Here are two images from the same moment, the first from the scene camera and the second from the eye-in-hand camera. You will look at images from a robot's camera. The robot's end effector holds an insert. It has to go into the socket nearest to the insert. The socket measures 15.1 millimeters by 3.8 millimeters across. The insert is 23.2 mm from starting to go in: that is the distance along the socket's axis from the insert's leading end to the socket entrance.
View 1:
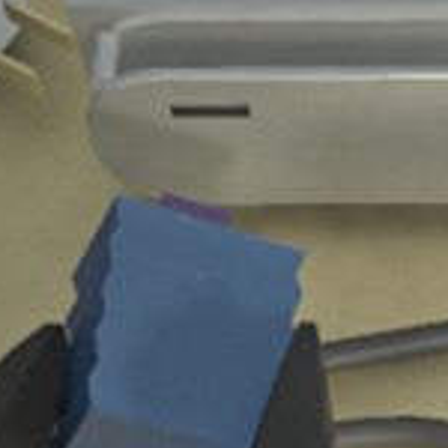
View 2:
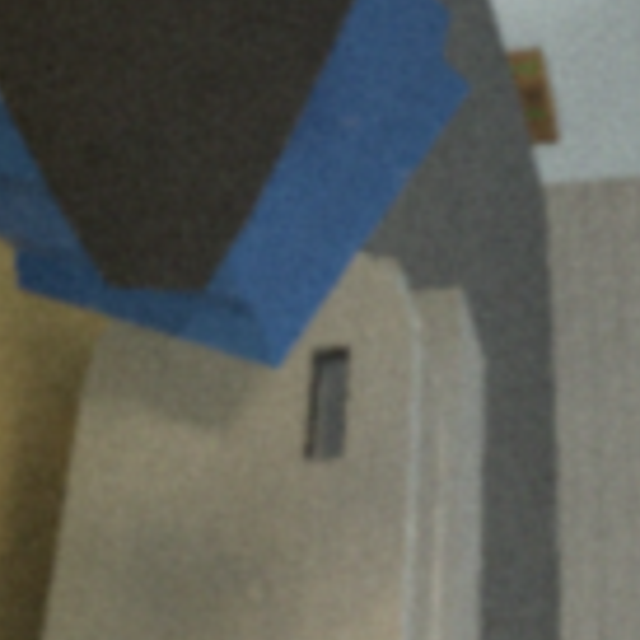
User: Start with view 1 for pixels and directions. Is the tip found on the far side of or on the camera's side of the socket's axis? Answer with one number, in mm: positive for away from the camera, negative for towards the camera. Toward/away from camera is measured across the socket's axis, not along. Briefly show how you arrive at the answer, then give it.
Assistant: View 1: tip at (196, 205), socket at (210, 111)
View 2: tip at (282, 272), socket at (327, 401)
Let g be the gap along the axis, d the offset away from view 1's camera, and s the offset to the right in view 1
s ≈ -1.2 mm
In view 1 it looks 18.1 mm out along the axis: 0.81 g + 0.59 d = 18.1
In view 2 it looks 1.6 mm across the axis (right is positive): -0.81 d - 0.59 s = 1.6
Solving: g = 23.1 mm, d = -1.1 mm
Answer: -1.1
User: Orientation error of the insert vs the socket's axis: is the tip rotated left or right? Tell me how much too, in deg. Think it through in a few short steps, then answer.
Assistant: Tip at (196, 205)
50 mm back along its center line: (166, 429)
If it were straight, that would be at (177, 429)
The difference has a component of 10.9 px left
At about 5.42 px/mm, that's 10.9 / 5.42 = 2.0 mm
Its back end leans asin(2.0 / 50) = 2° that way, so its tip points right
Answer: 2° right
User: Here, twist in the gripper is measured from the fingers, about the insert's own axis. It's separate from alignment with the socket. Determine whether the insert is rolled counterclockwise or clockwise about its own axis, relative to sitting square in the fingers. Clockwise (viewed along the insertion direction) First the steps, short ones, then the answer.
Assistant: Across its tip, its midline runs from (163, 195) to (228, 214)
Square in the fingers, that would run from (163, 205) to (229, 204)
So it's rolled about 31° clockwise
Answer: clockwise
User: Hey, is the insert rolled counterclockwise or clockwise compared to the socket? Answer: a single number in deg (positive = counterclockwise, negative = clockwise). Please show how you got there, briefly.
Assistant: Across its tip, its midline runs from (163, 195) to (228, 214)
Matched to the socket, that would run from (162, 204) to (229, 206)
So it's rolled about 27° clockwise
Answer: -27
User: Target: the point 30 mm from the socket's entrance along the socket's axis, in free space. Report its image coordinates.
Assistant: (199, 238)
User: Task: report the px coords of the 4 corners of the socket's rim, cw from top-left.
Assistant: (170, 105), (246, 105), (249, 116), (174, 117)
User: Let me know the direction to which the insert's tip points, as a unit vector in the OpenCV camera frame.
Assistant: [0.05, -0.92, 0.40]
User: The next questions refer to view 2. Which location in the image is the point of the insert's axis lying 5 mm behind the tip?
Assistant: (268, 241)
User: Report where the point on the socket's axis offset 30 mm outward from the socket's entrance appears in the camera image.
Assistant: (249, 241)
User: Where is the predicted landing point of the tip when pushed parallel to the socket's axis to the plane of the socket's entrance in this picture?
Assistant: (339, 393)
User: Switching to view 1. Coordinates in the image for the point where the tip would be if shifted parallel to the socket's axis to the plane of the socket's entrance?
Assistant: (204, 107)
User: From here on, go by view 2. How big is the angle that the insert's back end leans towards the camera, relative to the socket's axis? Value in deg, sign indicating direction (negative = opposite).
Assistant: -2
